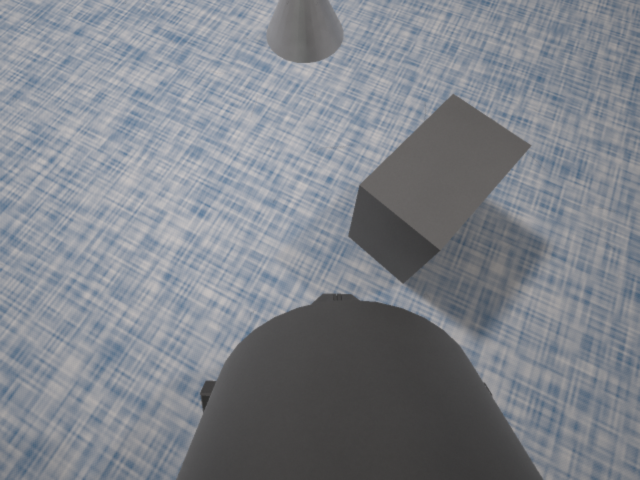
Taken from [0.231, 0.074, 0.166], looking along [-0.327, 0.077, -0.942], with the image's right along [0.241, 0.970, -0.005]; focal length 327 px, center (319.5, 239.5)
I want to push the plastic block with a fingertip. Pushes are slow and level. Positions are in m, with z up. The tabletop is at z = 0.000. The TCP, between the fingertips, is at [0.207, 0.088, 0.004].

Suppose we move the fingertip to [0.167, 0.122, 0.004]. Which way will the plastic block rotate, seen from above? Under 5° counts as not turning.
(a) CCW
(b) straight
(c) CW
c
